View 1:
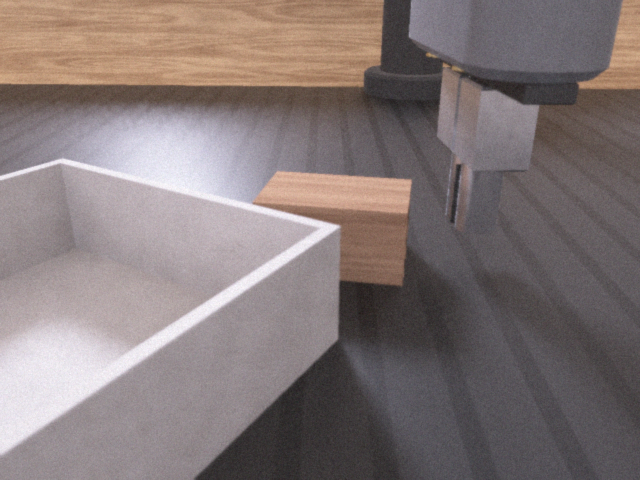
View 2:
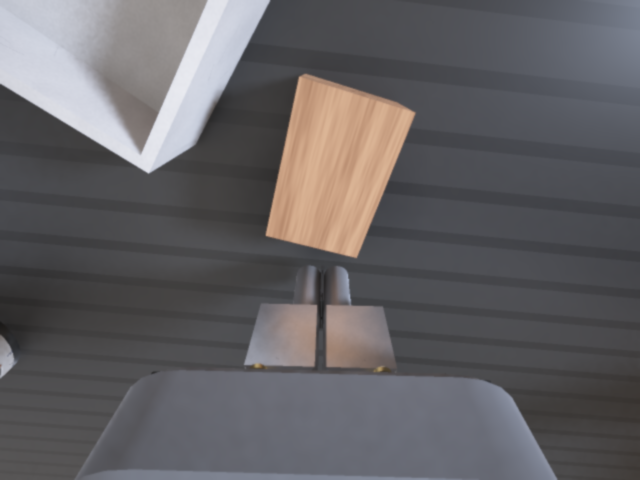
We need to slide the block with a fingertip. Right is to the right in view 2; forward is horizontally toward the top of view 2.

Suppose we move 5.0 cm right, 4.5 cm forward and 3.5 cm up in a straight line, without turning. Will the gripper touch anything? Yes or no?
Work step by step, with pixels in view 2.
Path of the gripper's tip: (322, 279) to (487, 234)
Height above the table: 1.6 cm to 5.1 cm
After 2.4 cm, a finger hits the block at (356, 257).
Answer: Yes
